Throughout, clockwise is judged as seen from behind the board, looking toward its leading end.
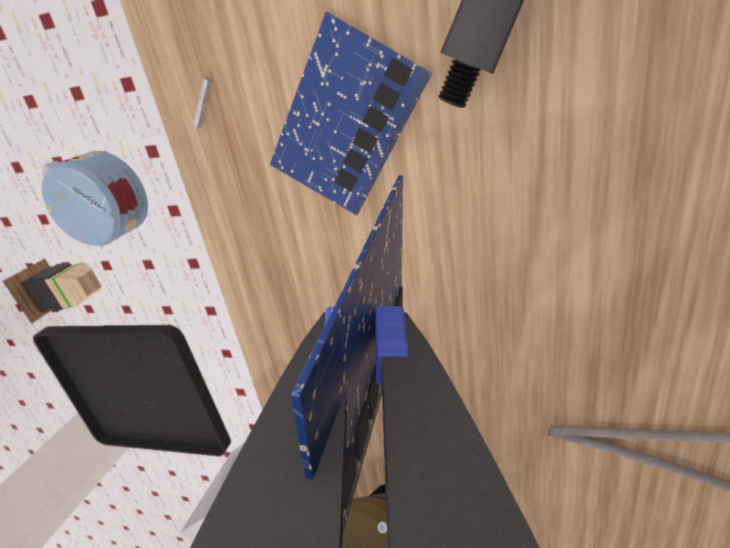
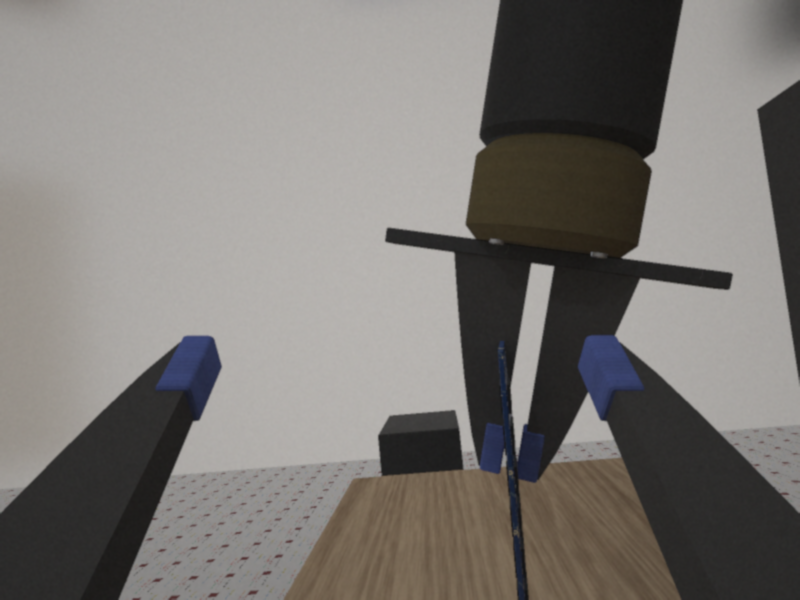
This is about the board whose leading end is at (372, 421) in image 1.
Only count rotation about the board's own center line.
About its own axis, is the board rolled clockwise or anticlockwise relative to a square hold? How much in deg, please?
clockwise, 14°
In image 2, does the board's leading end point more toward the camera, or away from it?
toward
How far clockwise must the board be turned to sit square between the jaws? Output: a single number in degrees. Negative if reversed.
-14
